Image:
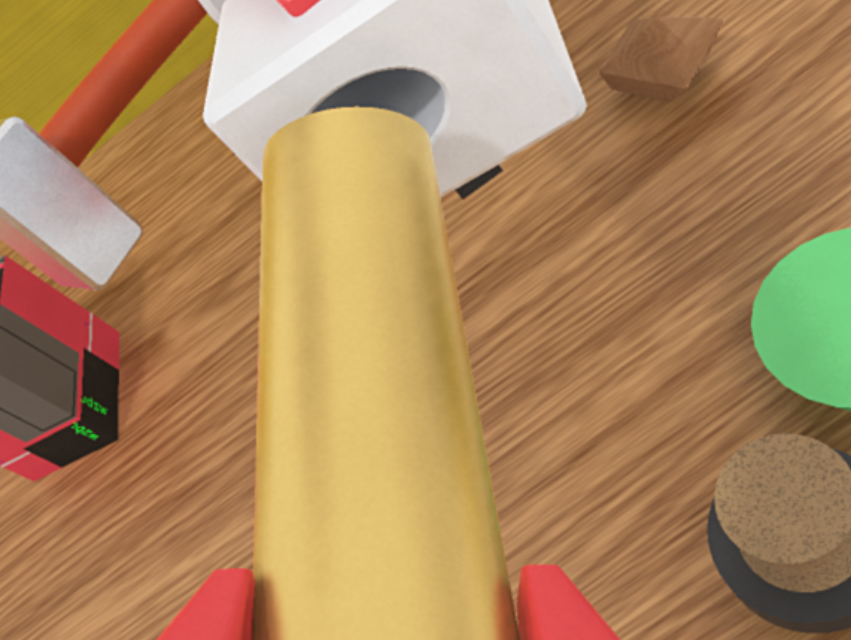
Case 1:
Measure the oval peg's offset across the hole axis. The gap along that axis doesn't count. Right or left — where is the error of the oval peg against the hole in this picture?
Left

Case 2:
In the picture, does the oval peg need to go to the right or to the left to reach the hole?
It needs to go to the right.

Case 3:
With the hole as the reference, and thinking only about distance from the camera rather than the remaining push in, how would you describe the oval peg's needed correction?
Further from the camera

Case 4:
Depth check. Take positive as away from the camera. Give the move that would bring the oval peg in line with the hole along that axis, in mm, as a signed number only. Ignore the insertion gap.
+3.5

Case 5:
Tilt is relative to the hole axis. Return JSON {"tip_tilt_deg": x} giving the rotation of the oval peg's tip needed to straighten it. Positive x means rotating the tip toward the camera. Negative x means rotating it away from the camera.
{"tip_tilt_deg": -3}

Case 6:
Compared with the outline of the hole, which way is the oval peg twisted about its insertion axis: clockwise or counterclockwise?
It's twisted clockwise.

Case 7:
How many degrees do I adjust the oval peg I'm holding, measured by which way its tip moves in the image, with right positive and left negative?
2°

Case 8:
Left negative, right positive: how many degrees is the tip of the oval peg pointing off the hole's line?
-2°
